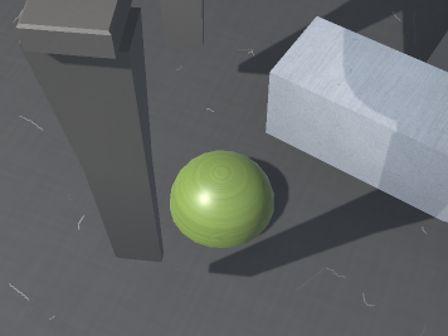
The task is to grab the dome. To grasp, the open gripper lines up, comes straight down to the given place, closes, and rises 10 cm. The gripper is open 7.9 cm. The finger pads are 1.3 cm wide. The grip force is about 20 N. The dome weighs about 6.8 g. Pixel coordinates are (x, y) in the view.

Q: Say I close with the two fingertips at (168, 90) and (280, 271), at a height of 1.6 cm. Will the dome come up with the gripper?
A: No
